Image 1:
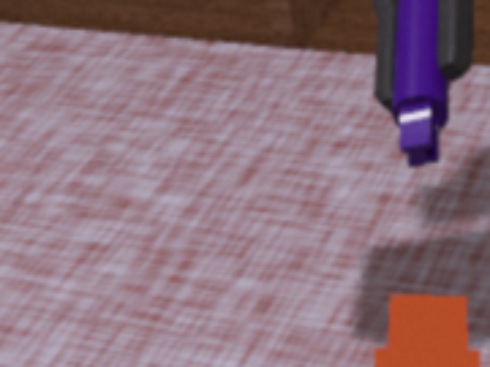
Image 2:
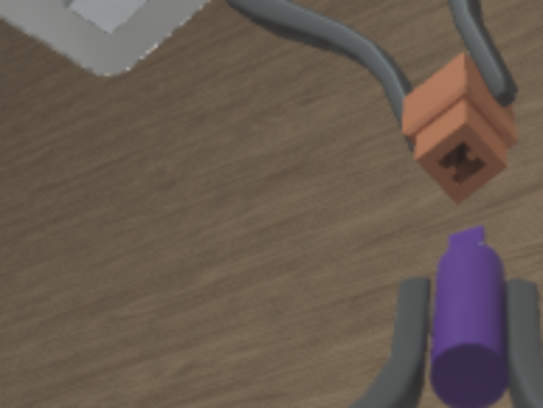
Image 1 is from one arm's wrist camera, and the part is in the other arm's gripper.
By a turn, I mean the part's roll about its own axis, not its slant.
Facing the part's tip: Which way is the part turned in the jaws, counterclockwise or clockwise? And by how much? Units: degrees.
21° clockwise
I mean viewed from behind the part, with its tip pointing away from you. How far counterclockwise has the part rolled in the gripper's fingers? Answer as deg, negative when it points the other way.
21
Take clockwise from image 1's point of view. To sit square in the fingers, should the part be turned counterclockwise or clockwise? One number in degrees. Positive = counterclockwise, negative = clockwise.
21
